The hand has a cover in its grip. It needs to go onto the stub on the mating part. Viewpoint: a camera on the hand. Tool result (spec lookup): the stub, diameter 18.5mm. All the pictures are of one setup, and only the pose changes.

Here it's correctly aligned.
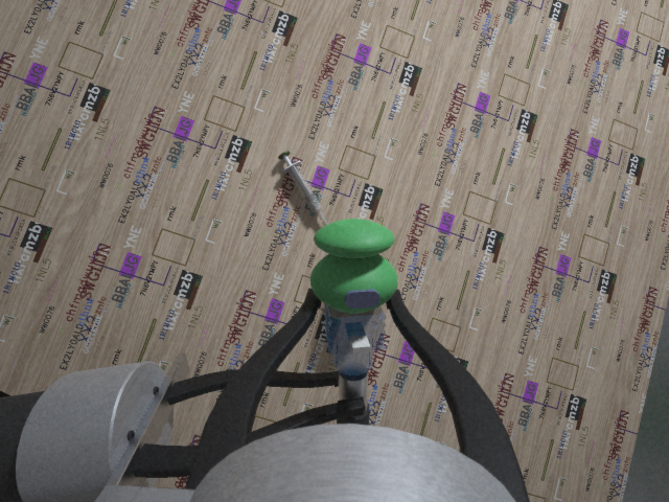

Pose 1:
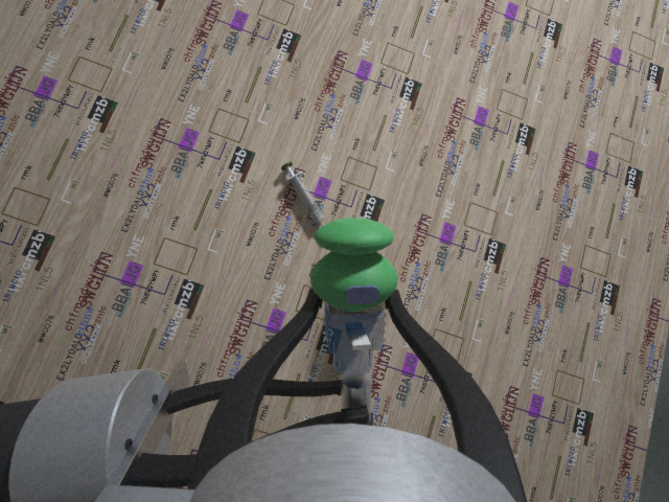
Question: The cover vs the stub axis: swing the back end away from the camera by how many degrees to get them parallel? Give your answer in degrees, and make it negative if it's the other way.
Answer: 0
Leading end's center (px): (353, 364)
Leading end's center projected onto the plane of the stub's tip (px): (352, 376)

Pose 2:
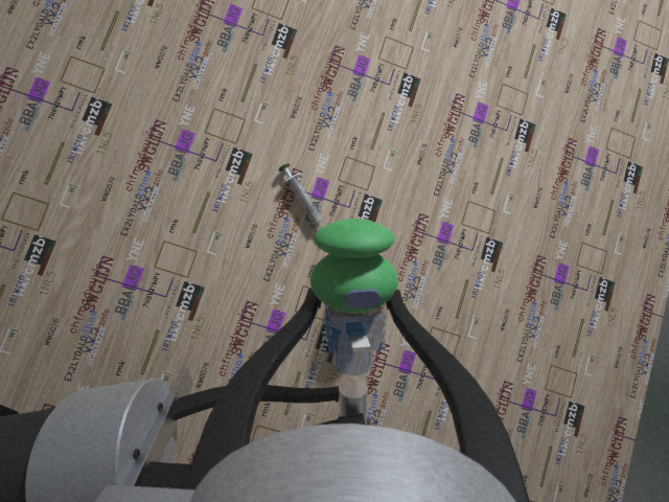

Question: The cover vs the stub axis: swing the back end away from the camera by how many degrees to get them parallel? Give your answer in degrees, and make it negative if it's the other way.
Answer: 0
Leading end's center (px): (353, 362)
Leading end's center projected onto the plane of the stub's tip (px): (353, 387)

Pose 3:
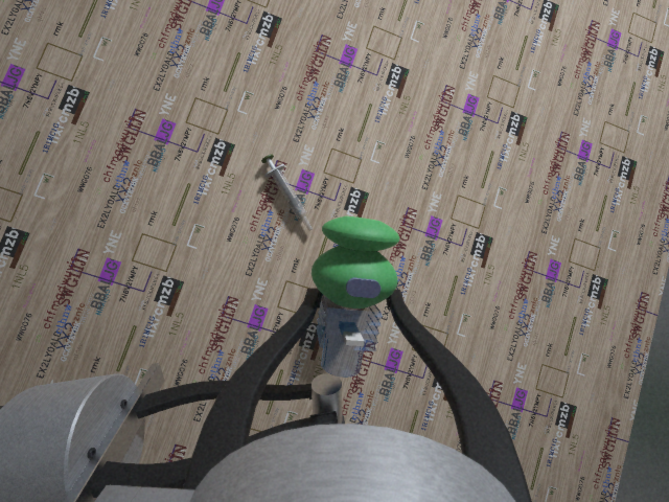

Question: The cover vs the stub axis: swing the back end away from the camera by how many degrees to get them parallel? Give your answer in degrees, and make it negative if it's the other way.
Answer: -9
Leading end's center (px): (340, 366)
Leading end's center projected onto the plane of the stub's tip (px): (340, 382)

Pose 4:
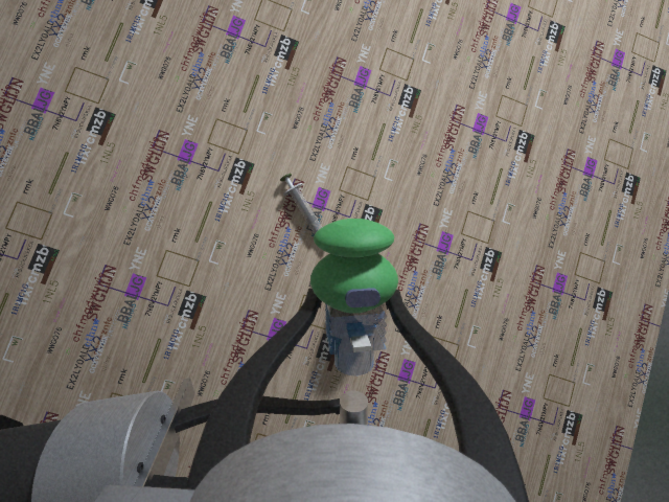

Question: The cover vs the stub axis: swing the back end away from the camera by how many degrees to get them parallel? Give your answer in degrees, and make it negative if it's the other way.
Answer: -1
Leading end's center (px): (354, 363)
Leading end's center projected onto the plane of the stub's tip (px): (353, 401)

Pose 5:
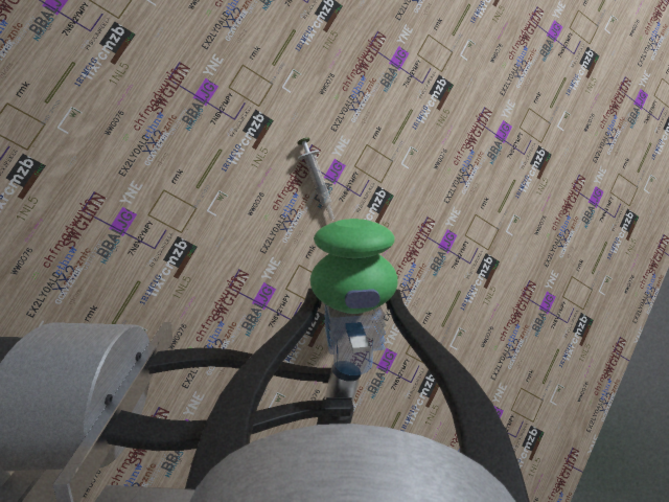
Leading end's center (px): (353, 362)
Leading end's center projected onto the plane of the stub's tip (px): (351, 369)

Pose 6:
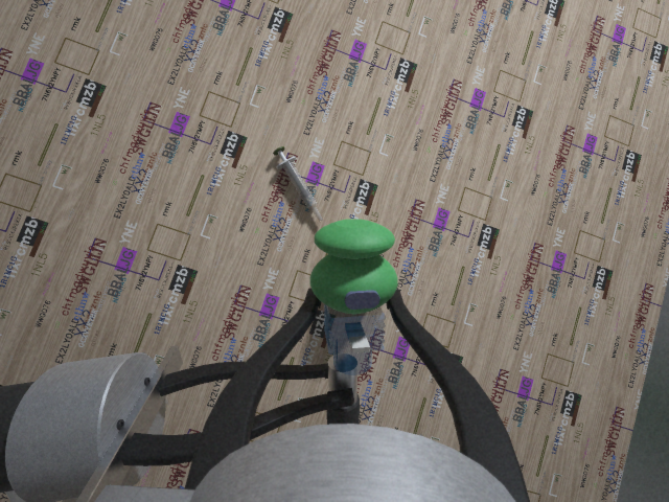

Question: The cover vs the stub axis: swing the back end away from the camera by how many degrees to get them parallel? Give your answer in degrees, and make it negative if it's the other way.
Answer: 1
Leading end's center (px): (352, 362)
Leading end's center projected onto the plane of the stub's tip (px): (352, 364)

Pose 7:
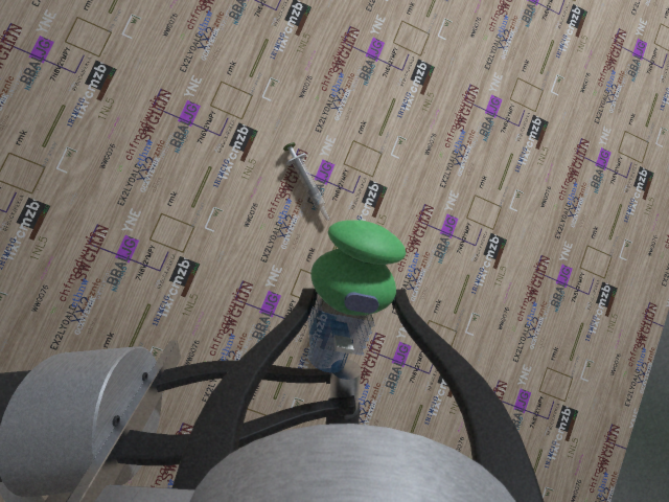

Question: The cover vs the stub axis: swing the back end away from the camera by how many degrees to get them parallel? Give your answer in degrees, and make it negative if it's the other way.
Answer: 0
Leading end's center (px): (326, 359)
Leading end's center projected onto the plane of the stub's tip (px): (326, 364)
